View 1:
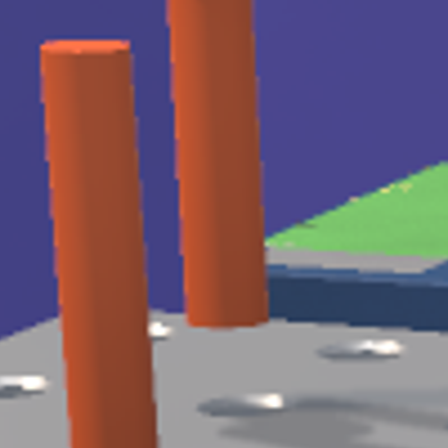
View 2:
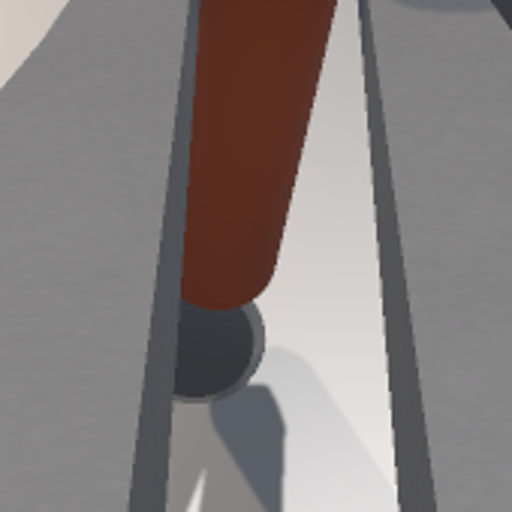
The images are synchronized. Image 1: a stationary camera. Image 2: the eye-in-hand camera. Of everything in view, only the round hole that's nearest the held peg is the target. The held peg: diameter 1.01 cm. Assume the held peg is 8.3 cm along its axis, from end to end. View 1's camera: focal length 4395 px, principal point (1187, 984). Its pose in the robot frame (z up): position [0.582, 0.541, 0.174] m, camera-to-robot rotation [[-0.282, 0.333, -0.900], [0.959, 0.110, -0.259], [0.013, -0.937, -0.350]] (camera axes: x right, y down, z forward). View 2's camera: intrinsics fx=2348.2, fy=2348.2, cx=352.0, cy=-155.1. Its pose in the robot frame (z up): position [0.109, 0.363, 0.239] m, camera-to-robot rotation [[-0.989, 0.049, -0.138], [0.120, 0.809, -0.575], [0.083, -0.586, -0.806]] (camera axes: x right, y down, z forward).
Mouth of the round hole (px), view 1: (246, 406)
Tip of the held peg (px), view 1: (228, 322)
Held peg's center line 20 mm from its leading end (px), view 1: (219, 160)
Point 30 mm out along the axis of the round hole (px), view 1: (230, 165)
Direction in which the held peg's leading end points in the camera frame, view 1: [-0.01, 0.95, 0.30]
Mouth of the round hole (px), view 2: (195, 337)
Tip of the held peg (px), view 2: (217, 255)
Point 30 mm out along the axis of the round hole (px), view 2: (206, 174)
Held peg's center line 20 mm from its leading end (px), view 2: (239, 136)
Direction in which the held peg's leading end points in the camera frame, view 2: [-0.13, 0.60, 0.79]
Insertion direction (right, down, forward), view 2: [-0.08, 0.59, 0.81]
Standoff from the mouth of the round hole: 10.1 mm
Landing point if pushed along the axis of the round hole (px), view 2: (212, 306)
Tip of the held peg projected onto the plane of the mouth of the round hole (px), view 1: (233, 401)
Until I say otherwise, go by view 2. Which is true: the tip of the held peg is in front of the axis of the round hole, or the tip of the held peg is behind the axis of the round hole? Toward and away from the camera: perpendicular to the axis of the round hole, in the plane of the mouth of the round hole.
Behind
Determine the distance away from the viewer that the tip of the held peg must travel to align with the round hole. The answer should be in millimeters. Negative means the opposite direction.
-3.0
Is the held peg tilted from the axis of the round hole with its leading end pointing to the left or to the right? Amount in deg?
3° left
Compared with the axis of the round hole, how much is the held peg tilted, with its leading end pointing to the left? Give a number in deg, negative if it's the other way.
3
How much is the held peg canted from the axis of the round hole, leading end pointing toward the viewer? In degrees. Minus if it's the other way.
1
